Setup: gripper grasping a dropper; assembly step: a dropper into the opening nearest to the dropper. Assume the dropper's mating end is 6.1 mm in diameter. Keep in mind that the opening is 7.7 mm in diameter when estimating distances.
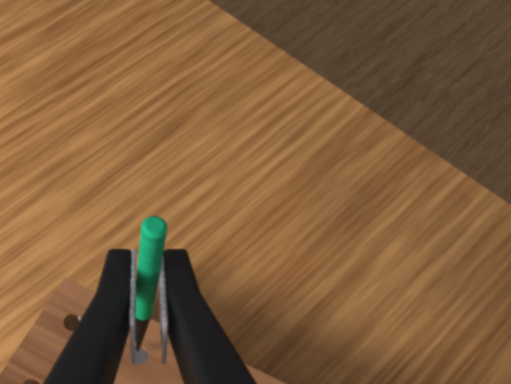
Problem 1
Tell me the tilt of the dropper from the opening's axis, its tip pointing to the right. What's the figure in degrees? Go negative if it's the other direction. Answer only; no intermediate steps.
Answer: -2.7
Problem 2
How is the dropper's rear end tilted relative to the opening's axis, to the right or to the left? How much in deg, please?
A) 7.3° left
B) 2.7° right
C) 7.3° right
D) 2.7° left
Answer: B
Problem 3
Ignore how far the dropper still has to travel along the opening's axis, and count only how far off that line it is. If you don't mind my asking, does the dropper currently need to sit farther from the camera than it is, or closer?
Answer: closer
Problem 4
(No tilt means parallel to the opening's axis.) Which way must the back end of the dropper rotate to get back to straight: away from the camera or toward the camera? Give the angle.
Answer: Away from the camera, 2.1°
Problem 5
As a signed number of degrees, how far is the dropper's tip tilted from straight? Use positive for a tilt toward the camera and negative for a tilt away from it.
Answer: -2.1°
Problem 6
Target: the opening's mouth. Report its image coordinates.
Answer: (138, 355)
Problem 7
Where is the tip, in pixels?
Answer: (137, 350)
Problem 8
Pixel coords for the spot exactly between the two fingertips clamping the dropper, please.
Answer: (147, 267)
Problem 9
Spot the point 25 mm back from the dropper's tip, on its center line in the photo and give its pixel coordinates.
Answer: (140, 328)
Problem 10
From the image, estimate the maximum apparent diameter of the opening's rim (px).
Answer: 19 px
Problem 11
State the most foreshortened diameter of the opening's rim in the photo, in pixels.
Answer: 18 px
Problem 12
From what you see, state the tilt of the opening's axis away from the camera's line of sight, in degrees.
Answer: 18.9°
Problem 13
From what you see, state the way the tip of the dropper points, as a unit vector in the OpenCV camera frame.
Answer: [-0.05, 0.48, 0.88]
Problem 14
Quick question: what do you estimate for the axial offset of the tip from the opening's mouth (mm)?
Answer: 3 mm
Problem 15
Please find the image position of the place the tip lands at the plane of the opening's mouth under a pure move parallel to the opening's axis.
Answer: (137, 352)
